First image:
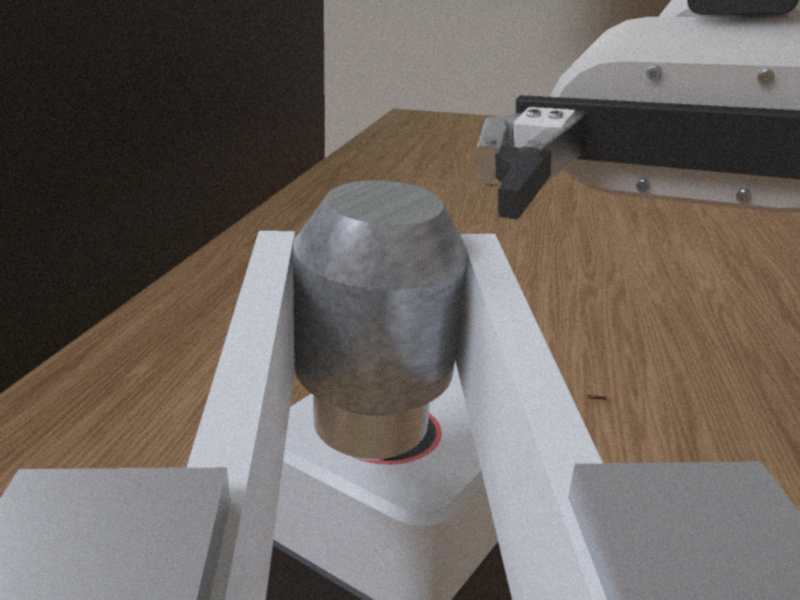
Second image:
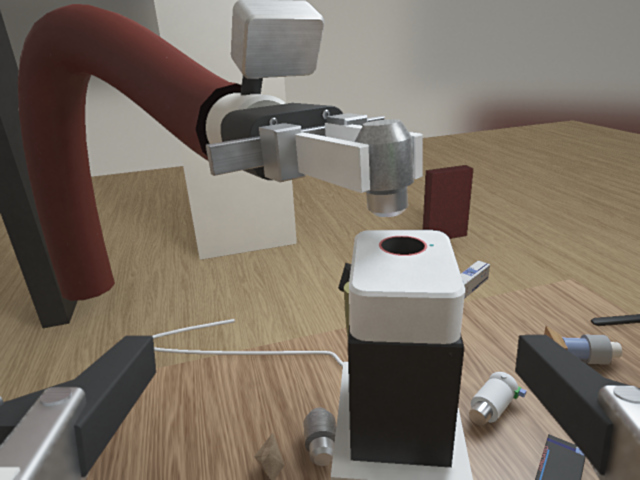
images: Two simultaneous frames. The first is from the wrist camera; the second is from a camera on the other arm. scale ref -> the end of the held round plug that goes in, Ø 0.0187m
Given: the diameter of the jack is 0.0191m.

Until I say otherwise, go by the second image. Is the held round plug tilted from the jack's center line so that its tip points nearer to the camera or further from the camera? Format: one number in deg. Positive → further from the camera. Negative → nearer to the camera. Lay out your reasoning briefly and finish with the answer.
If it were straight, the held round plug would be seen about 69° from end-on
It's seen about 72° from end-on
Its back end leans 72 - 69 = 3° further from the camera, so its tip points nearer to the camera
Final answer: -3

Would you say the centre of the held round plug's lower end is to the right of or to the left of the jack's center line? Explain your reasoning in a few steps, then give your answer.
Tip at (388, 212), jack at (402, 245)
Gap along the axis ≈ 10.0 mm
Pushed straight in, it lands at (387, 232)
Its miss has a component of 15.4 px to the left
Scale that way ≈ 2.22 px/mm
Offset = 15.4 / 2.22 = 6.9 mm
Final answer: Left

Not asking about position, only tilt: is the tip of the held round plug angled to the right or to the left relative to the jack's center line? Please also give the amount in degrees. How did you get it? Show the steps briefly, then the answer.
Tip at (388, 212)
30 mm back along its center line: (383, 147)
If it were straight, that would be at (389, 148)
The difference has a component of 5.7 px to the left
At about 2.31 px/mm, that's 5.7 / 2.31 = 2.5 mm
Its back end leans asin(2.5 / 30) = 5° that way, so its tip points to the right
Final answer: Right, 5°

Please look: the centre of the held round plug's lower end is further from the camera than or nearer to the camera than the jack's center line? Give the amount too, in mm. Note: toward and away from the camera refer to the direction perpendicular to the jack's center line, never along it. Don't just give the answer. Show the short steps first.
The second image: tip at (388, 212), jack at (402, 245)
The first image: tip at (369, 432), jack at (386, 430)
Let g be the gap along the axis, d the offset away from the second image's camera, and s the offset to the right in the second image
s ≈ -7.0 mm
In the second image it looks 14.9 mm out along the axis: 0.9 g + 0.43 d + 0.01 s = 14.9
In the first image it looks -0.5 mm out along the axis: 0.82 g - 0.46 d + 0.34 s = -0.5
Solving: g = 10.0 mm, d = 13.8 mm
Final answer: Further, 13.8 mm
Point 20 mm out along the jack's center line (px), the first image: (389, 337)
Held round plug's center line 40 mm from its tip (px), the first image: (384, 207)
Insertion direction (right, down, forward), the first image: [-0.04, 0.91, 0.41]
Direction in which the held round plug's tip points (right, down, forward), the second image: [0.12, 0.93, 0.36]
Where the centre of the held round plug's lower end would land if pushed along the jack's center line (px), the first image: (368, 481)

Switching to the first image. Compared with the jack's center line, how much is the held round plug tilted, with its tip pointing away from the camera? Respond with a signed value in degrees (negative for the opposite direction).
5

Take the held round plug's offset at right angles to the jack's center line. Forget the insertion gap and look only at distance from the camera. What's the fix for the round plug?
Move it away from the camera.

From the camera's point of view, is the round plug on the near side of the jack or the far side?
The near side.
